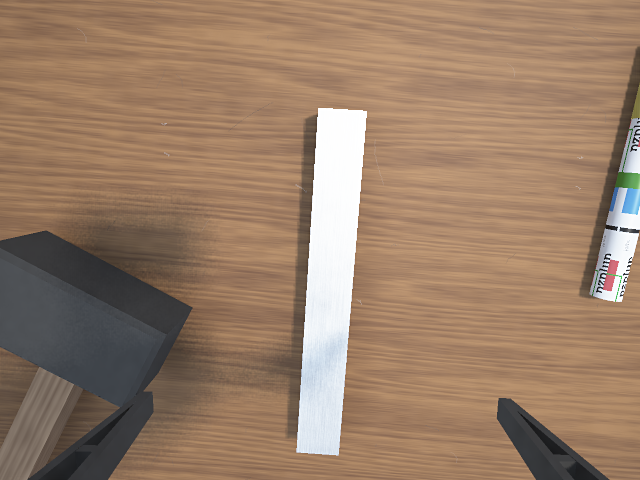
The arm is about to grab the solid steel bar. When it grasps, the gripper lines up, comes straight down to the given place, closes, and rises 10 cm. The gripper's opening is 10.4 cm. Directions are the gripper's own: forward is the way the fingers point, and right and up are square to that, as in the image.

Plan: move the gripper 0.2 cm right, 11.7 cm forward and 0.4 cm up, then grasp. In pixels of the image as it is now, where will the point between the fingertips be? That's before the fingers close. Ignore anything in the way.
[329, 285]

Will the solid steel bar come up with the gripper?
Yes.
